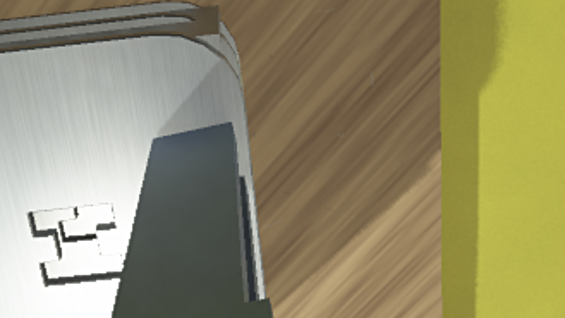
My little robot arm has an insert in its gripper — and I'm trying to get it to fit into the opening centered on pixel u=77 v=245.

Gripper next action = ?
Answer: Turn the insert 6° clockwise, as seen from its rear end. Shift the insert 20.7 mm left and 23.5 mm away from the camera. Then guide it straight in.
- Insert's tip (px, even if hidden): (201, 166)
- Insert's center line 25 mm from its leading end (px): (199, 220)
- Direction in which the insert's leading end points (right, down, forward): [-0.03, -0.38, 0.93]
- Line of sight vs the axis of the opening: 29°
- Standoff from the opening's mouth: 0.1 mm
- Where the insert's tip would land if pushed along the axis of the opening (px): (201, 165)
